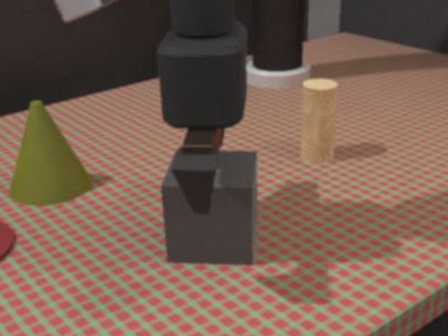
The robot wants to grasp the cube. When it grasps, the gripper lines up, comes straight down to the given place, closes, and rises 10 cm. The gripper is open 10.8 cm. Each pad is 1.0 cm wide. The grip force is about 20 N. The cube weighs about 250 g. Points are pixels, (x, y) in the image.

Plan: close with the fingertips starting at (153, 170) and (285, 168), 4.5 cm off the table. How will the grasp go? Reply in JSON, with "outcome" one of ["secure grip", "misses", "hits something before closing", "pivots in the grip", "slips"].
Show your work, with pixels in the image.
Way in: clear.
The fingers overlap it by 2.0 cm from their tips.
They meet a corner or a slope.
That's too steep for friction to hold.
Answer: {"outcome": "slips"}
